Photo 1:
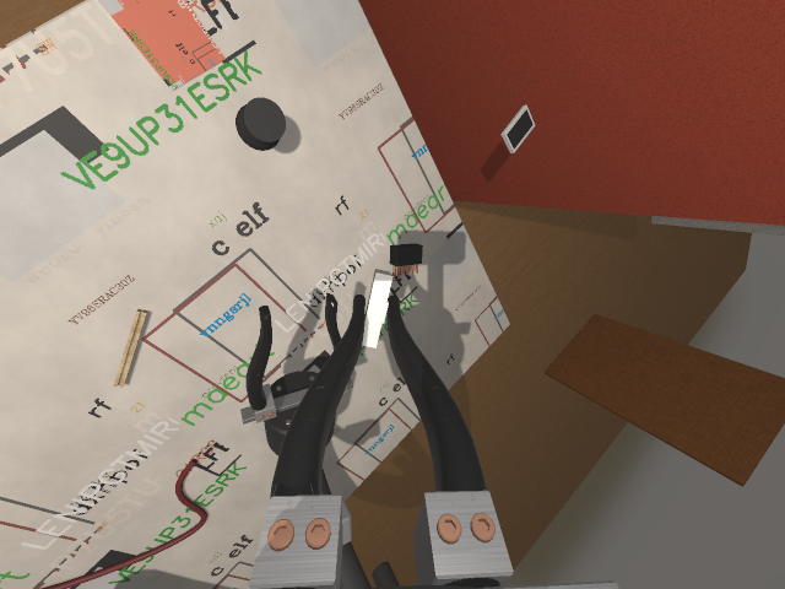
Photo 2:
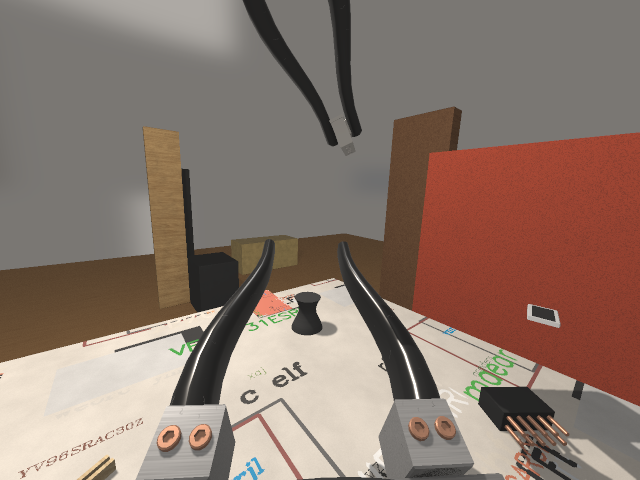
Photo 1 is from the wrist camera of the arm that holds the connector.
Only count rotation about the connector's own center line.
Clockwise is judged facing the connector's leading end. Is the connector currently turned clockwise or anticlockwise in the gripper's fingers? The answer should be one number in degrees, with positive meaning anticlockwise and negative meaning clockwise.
10

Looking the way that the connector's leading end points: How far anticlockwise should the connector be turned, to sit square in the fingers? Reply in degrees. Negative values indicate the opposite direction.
10
